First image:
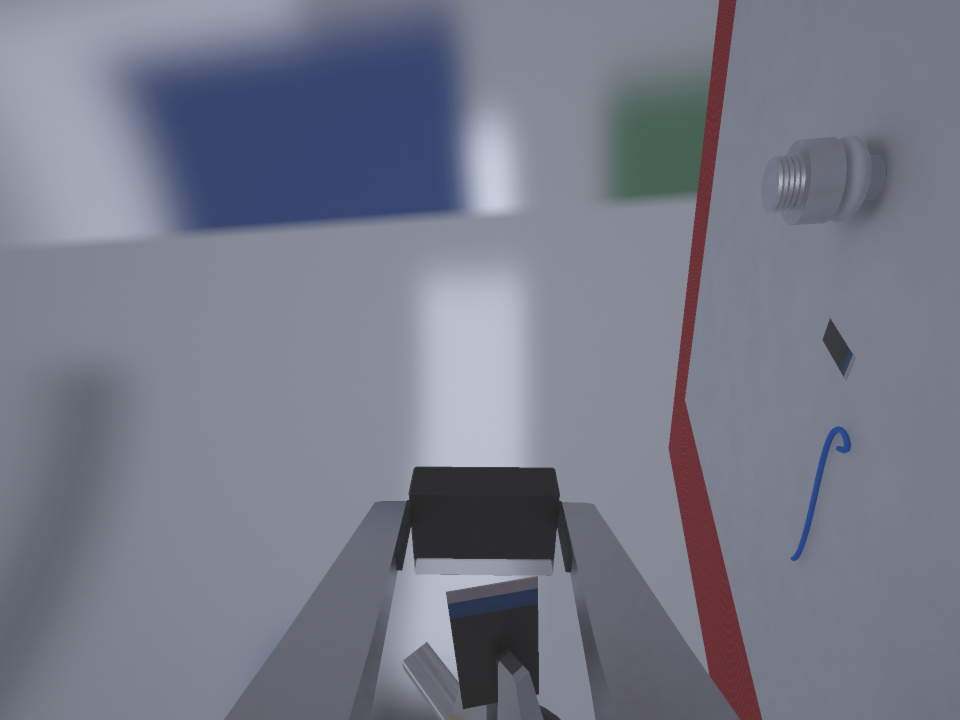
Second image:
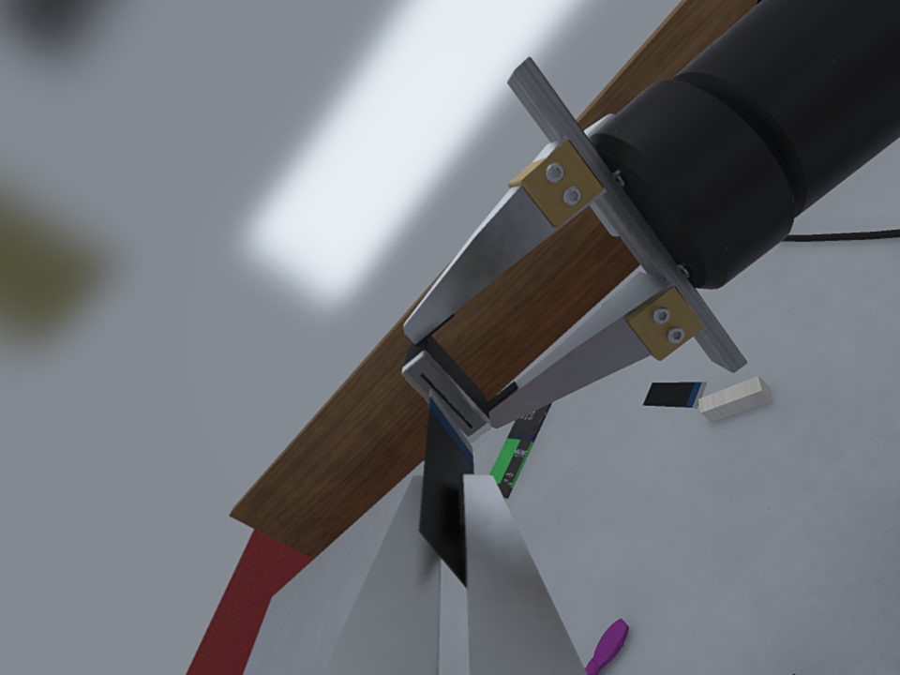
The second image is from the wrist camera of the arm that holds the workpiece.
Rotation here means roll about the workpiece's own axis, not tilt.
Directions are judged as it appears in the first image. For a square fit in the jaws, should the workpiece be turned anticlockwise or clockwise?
Anticlockwise

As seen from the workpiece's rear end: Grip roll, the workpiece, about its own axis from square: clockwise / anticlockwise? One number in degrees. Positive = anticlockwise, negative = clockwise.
31
